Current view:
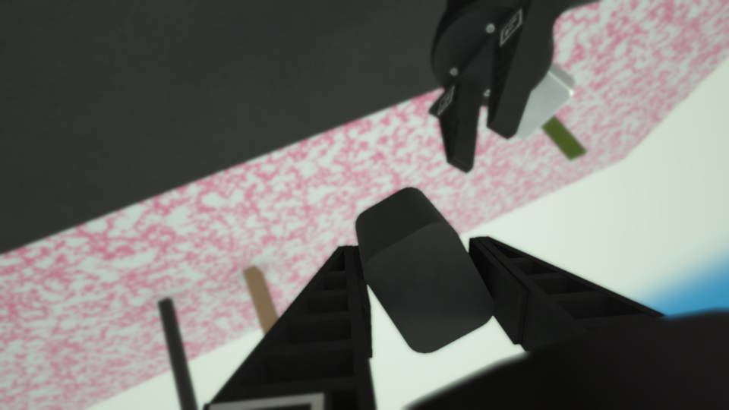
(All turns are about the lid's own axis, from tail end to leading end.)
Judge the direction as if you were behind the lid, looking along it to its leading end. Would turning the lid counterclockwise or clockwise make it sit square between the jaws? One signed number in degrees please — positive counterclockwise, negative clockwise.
-28
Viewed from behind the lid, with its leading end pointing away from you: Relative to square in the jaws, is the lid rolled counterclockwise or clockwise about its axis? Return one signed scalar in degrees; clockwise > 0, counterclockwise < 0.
-28
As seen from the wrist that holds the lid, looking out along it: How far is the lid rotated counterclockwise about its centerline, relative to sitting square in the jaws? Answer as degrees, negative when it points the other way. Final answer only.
28
